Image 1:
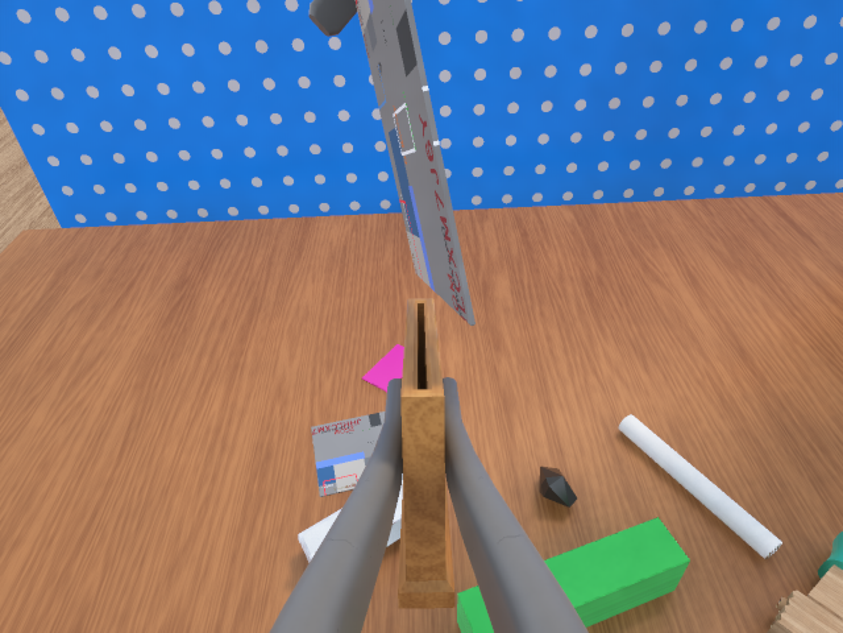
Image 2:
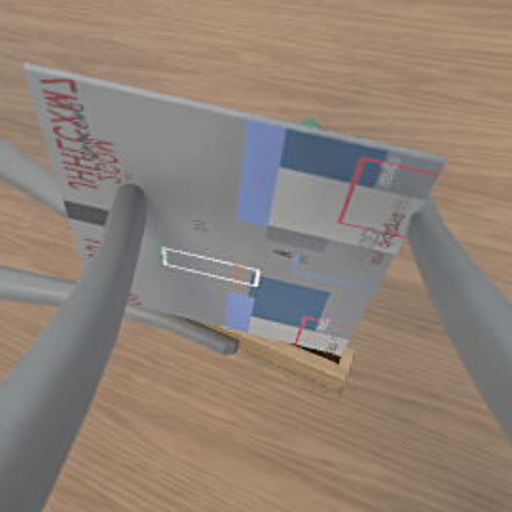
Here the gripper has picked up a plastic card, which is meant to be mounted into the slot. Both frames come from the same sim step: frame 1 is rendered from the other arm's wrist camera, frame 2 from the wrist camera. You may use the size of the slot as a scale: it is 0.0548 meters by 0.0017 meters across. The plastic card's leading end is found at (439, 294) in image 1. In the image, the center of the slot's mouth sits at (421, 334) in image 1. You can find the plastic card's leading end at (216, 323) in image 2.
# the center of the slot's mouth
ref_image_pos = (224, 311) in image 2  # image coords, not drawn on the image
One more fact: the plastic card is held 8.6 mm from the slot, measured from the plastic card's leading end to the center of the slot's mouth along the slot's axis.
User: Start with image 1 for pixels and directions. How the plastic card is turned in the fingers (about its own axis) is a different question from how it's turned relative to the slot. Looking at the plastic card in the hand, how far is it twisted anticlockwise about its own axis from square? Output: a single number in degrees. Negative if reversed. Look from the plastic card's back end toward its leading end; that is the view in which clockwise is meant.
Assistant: -15

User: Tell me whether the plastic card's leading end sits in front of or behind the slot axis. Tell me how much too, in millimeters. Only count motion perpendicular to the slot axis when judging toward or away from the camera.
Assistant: 0 mm

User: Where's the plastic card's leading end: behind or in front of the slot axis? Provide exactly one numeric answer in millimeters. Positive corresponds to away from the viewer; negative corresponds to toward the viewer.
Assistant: 0

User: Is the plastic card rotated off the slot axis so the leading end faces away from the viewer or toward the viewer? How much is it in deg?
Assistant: Toward, 1°

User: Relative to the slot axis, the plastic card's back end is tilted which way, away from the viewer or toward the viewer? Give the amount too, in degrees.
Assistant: Away, 1°

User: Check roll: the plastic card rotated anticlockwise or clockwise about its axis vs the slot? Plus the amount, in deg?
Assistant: Anticlockwise, 10°

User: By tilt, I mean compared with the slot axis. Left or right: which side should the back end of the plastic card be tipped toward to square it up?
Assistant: Right

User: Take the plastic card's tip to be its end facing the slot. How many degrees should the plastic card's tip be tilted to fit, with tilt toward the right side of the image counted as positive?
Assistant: -11°
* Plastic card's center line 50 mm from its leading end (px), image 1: (383, 35)
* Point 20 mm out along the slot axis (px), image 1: (419, 239)
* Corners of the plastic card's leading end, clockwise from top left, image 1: (416, 275), (420, 274), (473, 323), (468, 324)
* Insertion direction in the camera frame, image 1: [0.02, 0.96, 0.27]
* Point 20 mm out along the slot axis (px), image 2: (218, 296)
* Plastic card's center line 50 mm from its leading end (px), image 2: (223, 228)
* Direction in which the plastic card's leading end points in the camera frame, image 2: [-0.08, 0.55, 0.83]
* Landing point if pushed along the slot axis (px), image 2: (218, 328)
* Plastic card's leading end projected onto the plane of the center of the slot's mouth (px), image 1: (439, 333)

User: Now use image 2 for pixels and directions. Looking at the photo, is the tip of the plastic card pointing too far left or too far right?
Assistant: It's pointing too far left.

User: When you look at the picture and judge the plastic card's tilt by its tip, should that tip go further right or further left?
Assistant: The tip should go further right.
